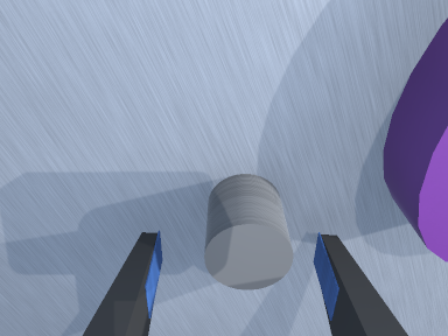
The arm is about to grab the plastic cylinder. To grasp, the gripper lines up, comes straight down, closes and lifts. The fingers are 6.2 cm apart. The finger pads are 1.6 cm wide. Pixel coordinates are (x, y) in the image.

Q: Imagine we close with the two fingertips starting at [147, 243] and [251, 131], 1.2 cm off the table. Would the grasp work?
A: No
